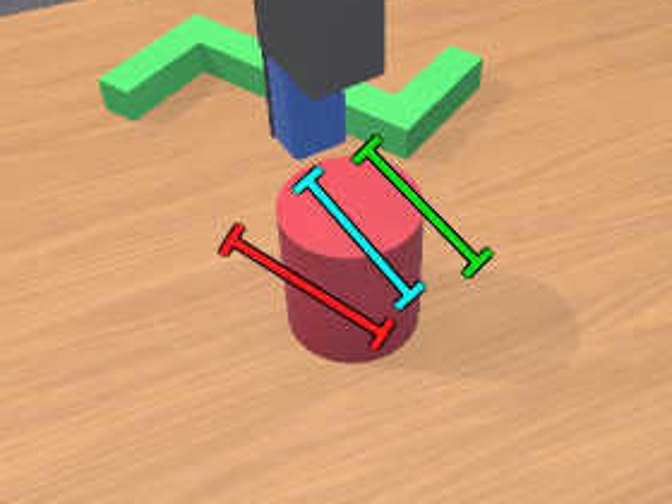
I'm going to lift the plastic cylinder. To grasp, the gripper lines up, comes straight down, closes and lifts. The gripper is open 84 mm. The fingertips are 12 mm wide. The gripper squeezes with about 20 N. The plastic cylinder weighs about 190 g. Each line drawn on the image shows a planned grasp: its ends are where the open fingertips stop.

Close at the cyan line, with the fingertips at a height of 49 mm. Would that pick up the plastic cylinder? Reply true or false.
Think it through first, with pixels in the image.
Open fingertips: (307, 180) and (409, 295)
Way in: clear.
The fingers overlap it by 20 mm from their tips.
Width at the pads: 61 mm
Once gripped, the pads press on it head-on.
Weight: about 190 g
Center of mass: (352, 260), 3 mm horizontally from the middle of where it's gripped
The pads can hold that.
Answer: true
